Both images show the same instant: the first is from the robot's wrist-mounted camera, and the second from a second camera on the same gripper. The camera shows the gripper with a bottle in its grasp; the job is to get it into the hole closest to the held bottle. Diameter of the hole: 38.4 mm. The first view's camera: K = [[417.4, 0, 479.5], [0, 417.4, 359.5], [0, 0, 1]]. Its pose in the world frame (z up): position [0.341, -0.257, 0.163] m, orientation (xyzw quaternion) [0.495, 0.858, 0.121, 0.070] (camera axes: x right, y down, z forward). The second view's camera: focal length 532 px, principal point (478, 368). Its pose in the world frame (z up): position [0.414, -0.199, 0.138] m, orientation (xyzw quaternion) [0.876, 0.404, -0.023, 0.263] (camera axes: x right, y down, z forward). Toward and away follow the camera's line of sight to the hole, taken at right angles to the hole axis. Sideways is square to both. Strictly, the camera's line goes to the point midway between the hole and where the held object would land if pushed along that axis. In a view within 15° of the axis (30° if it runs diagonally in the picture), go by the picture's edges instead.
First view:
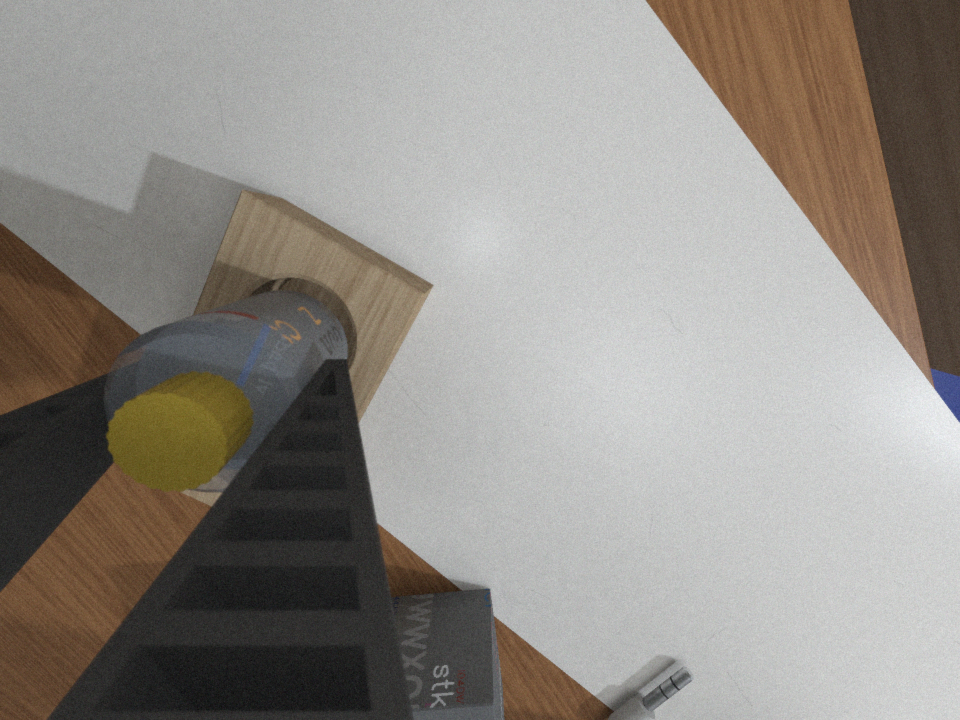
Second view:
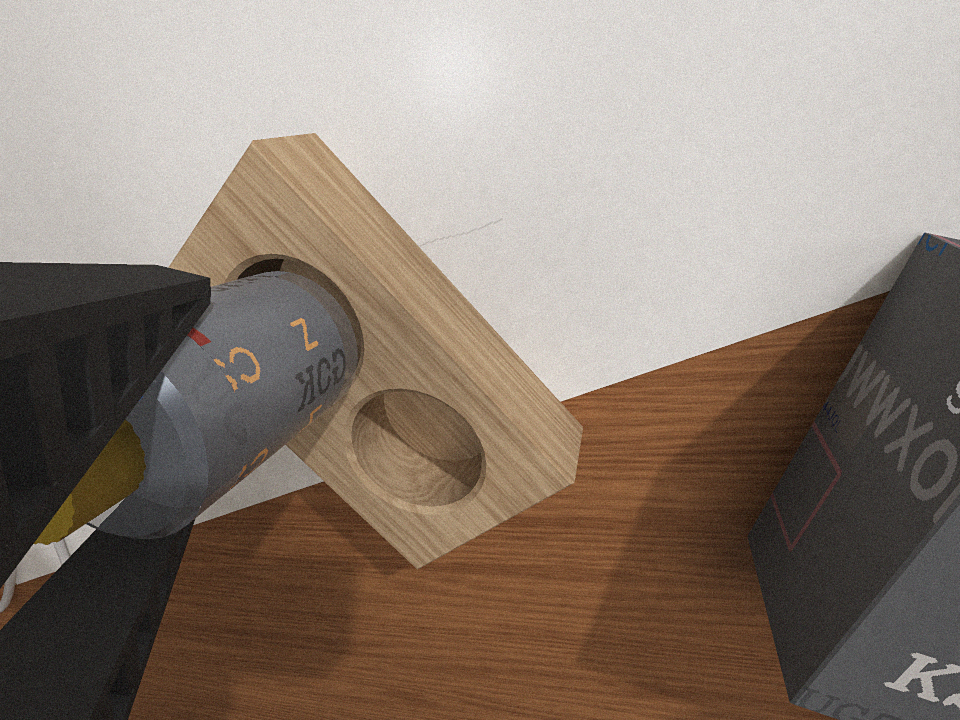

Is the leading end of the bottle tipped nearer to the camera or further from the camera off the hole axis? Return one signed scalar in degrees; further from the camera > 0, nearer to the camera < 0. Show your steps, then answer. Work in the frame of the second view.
Leading end at (293, 342)
50 mm back along its center line: (133, 425)
If it were straight, that would be at (135, 457)
The difference has a component of 18.4 px nearer to the camera
At about 3.58 px/mm, that's 18.4 / 3.58 = 5.1 mm
Its tail end leans asin(5.1 / 50) = 6° that way, so its leading end points further from the camera
Answer: 6
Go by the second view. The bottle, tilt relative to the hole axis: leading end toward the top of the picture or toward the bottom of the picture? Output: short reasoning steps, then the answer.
Leading end at (293, 342)
50 mm back along its center line: (133, 425)
If it were straight, that would be at (135, 457)
The difference has a component of 27.1 px toward the top of the picture
At about 6.08 px/mm, that's 27.1 / 6.08 = 4.5 mm
Its tail end leans asin(4.5 / 50) = 5° that way, so its leading end points toward the bottom of the picture
Answer: Down
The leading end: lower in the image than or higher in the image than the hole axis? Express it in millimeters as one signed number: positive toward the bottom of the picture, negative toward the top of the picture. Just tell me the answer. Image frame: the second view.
2.5
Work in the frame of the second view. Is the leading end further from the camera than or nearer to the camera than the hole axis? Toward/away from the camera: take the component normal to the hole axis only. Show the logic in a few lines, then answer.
The second view: leading end at (293, 342), hole at (290, 333)
The first view: leading end at (290, 346), hole at (294, 336)
Let g be the gap along the axis, d the offset away from the second view's camera, and s the offset downward in the second view
s ≈ 2.5 mm
In the second view it looks 0.9 mm out along the axis: 0.66 g + 0.75 d - 0.01 s = 0.9
In the first view it looks 2.2 mm across the axis (down is positive): -0.91 d + 0.42 s = 2.2
Solving: g = 2.8 mm, d = -1.3 mm
Answer: Nearer
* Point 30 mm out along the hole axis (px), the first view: (246, 361)
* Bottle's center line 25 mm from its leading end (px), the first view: (263, 368)
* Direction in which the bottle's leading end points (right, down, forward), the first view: [-0.14, -0.27, 0.95]
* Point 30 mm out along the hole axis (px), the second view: (211, 387)
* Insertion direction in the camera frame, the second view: [0.25, -0.44, 0.86]
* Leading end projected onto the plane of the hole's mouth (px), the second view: (299, 338)
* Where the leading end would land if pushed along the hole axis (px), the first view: (294, 344)
